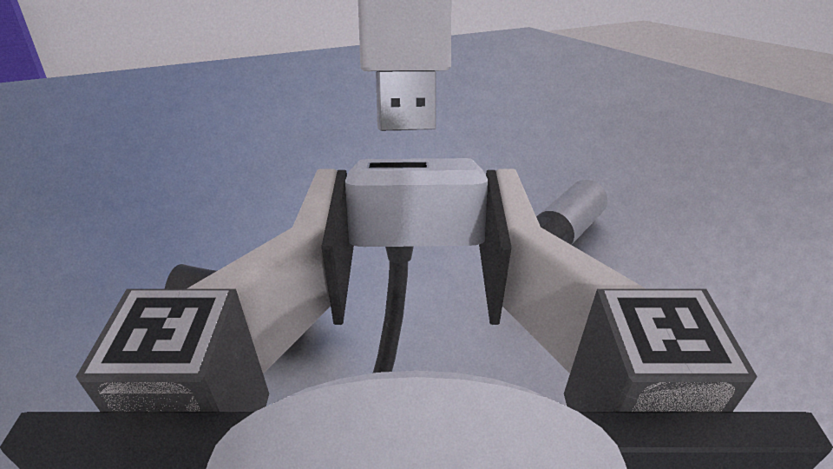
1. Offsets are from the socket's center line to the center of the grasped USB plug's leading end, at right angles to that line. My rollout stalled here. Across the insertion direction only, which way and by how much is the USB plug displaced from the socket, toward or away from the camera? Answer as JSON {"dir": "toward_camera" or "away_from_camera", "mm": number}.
{"dir": "away_from_camera", "mm": 2.1}
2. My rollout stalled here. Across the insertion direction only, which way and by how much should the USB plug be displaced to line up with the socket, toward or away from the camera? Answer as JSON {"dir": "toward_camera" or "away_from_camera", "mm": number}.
{"dir": "toward_camera", "mm": 2.1}
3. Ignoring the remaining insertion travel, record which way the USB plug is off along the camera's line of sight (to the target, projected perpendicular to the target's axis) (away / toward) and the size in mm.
Away, 2.1 mm
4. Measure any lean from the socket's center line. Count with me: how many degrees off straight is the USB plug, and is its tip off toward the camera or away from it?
6 degrees, toward the camera.
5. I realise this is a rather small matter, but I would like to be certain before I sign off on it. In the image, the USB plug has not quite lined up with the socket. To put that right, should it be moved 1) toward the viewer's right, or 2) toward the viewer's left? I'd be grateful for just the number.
2
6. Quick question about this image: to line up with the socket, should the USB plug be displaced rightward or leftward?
It should be displaced leftward.
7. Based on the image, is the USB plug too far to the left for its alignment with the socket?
No
